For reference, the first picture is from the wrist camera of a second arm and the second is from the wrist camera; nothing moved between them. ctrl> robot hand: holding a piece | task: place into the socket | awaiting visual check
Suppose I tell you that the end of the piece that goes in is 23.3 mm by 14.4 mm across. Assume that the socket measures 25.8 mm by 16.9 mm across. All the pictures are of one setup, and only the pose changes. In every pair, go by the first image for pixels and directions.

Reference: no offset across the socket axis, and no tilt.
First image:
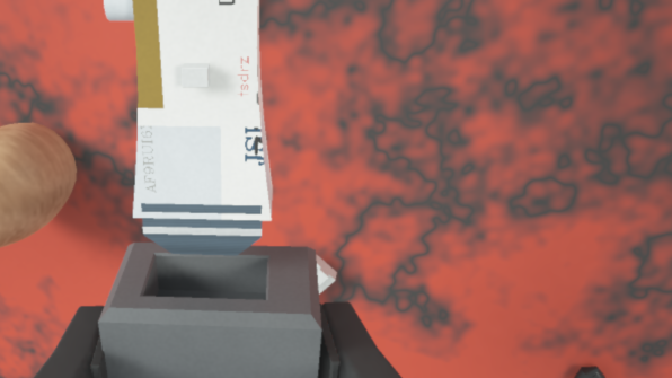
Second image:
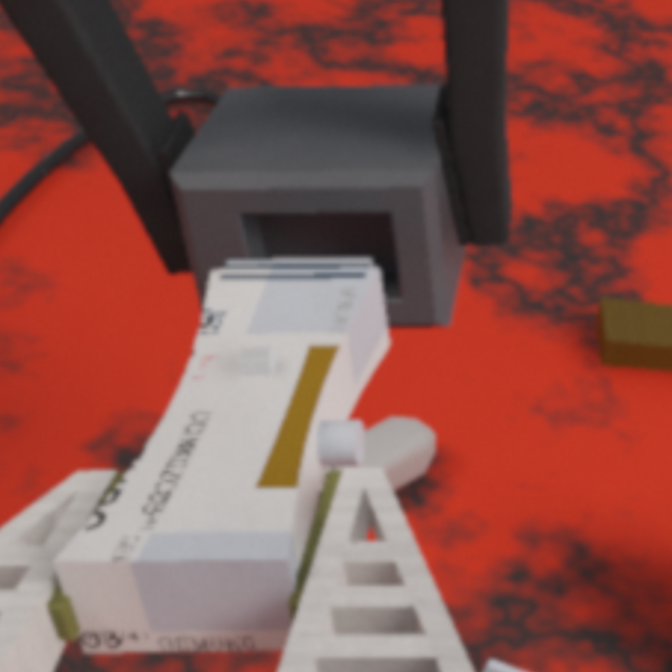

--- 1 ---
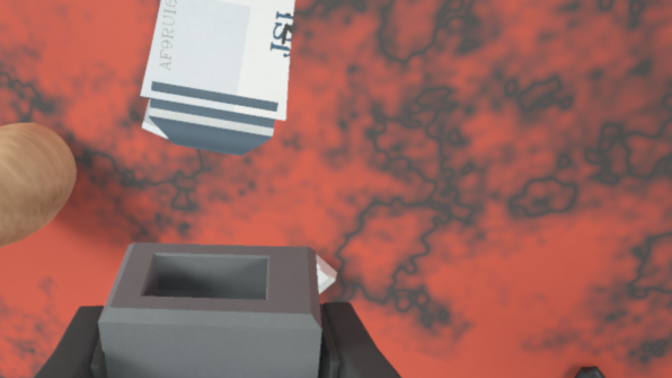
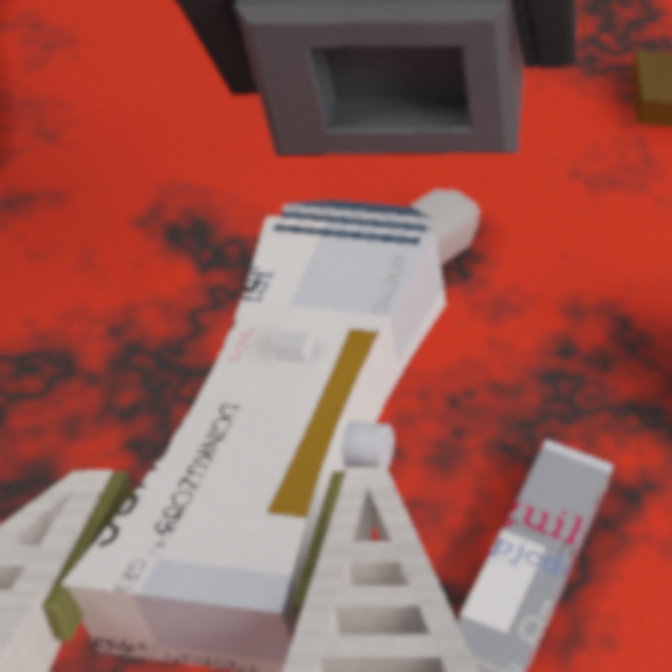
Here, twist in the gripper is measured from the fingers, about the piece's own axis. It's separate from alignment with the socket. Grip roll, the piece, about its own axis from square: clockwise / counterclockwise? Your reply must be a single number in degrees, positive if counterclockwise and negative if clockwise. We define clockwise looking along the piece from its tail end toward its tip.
0
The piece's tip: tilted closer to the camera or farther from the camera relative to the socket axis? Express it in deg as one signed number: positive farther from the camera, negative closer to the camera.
3

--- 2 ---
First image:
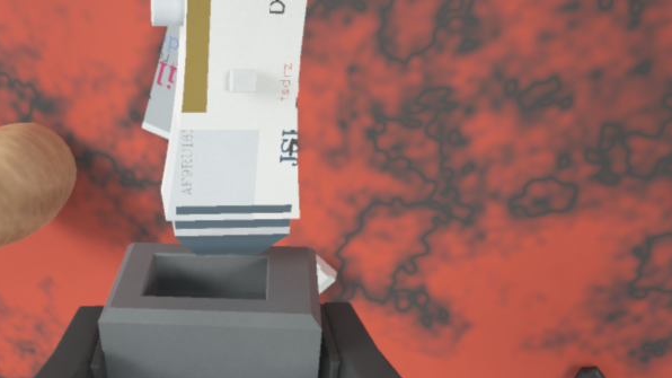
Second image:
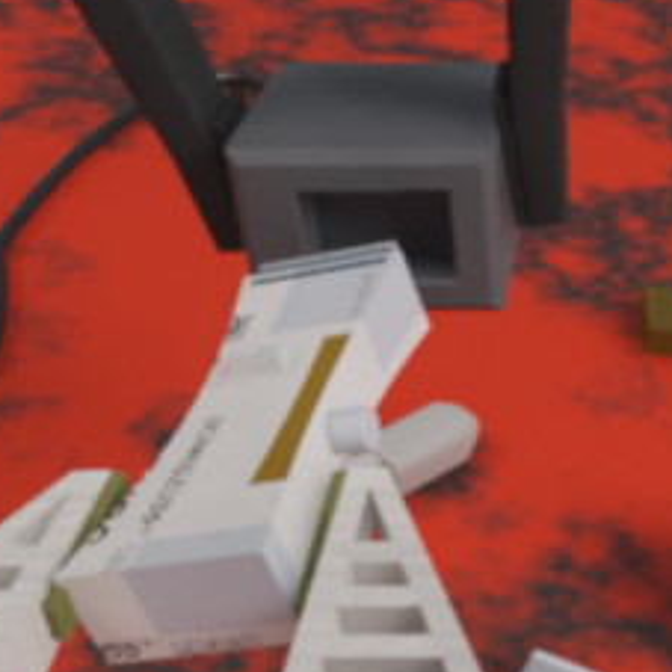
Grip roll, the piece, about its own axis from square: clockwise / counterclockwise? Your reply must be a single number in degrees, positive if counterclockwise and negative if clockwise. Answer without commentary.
13
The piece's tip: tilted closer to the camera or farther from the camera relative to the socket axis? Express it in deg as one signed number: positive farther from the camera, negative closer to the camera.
-1

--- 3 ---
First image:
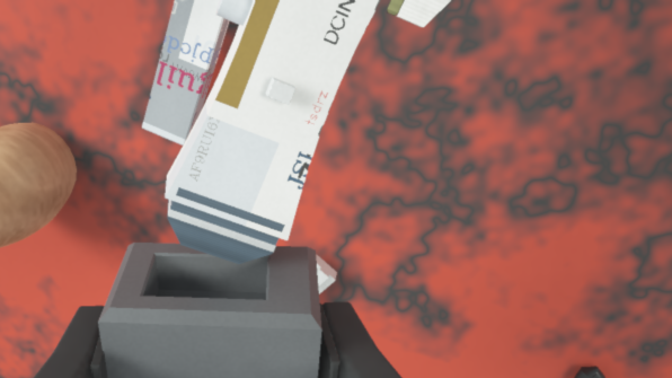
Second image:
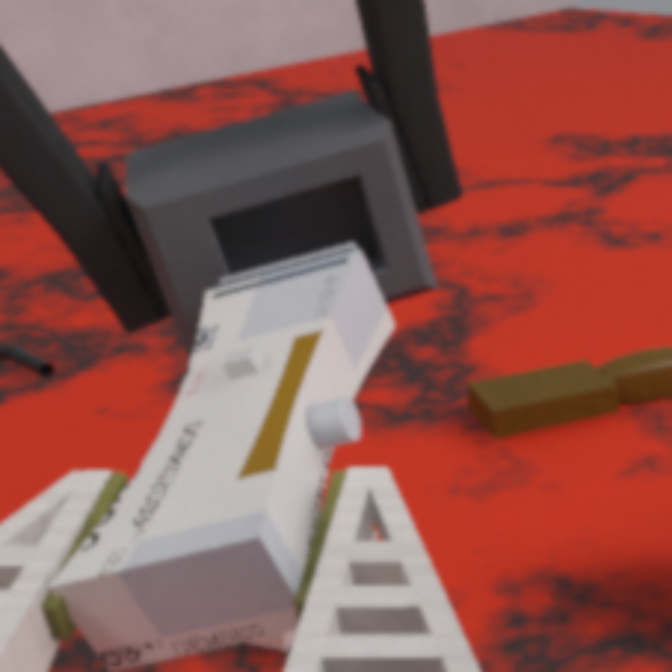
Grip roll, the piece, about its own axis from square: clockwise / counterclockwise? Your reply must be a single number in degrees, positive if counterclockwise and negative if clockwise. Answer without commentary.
16
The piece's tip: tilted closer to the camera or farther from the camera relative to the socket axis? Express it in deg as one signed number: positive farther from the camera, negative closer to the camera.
-6
